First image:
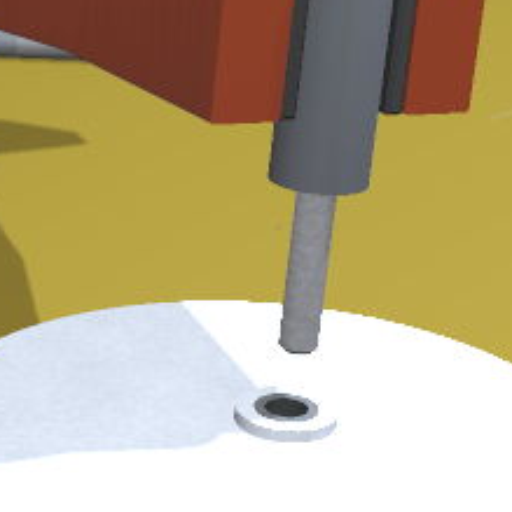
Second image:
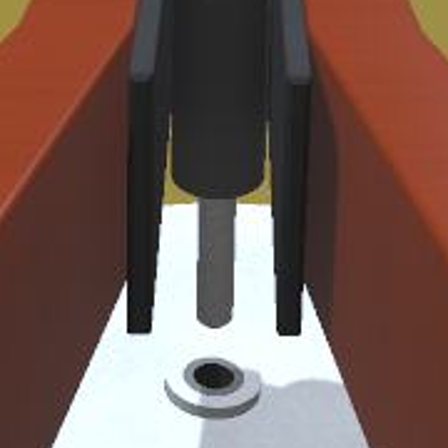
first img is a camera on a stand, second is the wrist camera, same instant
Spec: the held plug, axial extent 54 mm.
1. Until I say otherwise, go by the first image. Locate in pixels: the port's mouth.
[286, 407]
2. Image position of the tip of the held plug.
[297, 350]
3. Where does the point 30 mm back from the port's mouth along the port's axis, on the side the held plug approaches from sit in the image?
[311, 134]
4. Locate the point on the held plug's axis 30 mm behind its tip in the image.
[332, 62]
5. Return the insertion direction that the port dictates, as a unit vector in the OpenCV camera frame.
[-0.01, 0.90, 0.44]
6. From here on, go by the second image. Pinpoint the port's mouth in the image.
[213, 376]
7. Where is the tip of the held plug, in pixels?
[214, 320]
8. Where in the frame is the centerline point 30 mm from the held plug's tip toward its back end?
[220, 69]
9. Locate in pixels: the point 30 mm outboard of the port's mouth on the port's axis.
[239, 122]
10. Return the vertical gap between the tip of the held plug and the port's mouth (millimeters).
7 mm
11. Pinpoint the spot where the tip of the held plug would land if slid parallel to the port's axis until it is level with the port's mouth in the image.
[209, 374]
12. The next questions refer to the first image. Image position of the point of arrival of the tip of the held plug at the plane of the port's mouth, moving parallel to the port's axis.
[291, 408]
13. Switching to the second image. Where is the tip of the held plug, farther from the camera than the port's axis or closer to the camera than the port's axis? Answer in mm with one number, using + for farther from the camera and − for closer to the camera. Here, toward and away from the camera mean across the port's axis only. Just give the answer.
0
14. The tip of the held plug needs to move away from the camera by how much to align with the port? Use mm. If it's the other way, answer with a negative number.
0
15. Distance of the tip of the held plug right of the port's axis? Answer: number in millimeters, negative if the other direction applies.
-1
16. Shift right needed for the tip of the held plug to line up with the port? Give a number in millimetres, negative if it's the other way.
+1
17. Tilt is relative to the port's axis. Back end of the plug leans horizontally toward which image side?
Left
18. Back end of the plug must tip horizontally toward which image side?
Right
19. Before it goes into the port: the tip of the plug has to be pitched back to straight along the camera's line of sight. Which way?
Toward the lens
